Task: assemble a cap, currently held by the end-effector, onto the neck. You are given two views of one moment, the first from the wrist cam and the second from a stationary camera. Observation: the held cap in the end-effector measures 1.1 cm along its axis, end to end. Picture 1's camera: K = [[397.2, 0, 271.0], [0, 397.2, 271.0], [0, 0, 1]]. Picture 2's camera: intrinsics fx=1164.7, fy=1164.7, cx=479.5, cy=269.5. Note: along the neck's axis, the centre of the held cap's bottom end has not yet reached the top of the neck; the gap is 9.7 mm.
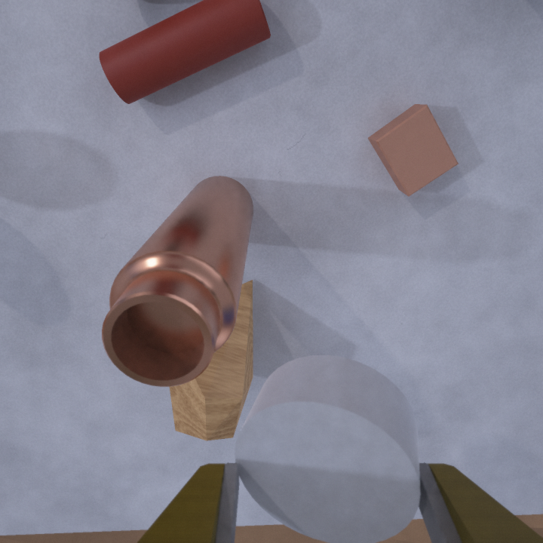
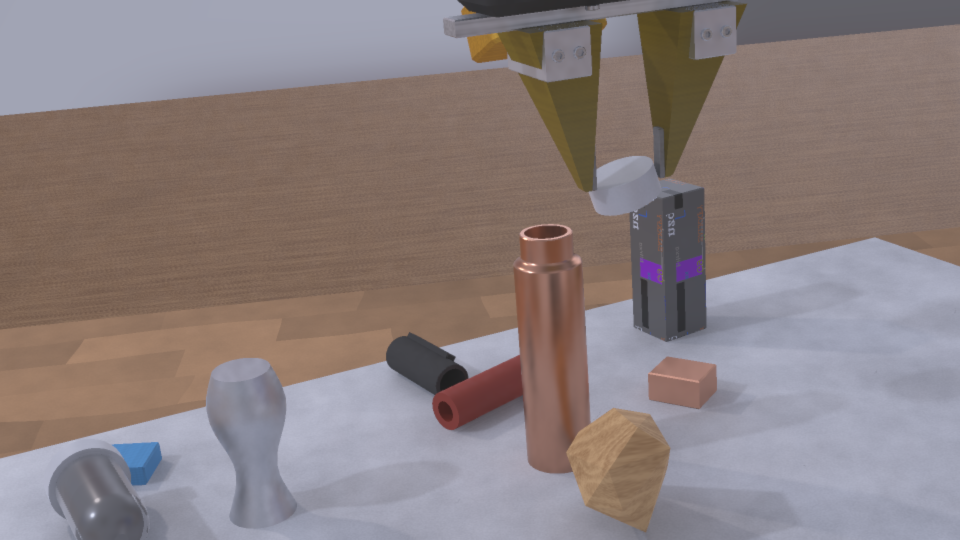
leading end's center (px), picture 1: (333, 421)
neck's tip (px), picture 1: (157, 343)
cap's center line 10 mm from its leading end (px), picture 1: (322, 470)
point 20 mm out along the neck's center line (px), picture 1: (118, 427)
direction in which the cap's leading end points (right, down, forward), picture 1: [0.29, -0.37, 0.88]
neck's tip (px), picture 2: (545, 231)
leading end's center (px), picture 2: (628, 198)
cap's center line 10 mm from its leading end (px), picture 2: (619, 175)
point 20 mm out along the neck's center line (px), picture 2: (542, 180)
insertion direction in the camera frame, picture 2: [0.08, 0.94, 0.33]
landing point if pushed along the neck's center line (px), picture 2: (628, 223)
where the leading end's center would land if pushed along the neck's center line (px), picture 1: (326, 383)
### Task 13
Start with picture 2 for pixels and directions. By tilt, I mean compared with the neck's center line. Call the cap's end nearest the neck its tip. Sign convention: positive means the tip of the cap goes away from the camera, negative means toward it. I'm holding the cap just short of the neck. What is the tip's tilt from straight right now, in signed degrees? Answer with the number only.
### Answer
7.0
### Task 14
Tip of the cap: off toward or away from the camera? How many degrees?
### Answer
Away, 7.0°
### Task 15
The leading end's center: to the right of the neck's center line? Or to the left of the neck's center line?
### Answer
right
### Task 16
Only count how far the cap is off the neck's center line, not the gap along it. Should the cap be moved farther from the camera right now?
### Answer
No
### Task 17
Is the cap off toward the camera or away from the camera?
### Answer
away from the camera
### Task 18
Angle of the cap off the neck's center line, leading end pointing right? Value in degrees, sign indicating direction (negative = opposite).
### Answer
15.7
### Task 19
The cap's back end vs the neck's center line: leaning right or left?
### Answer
left
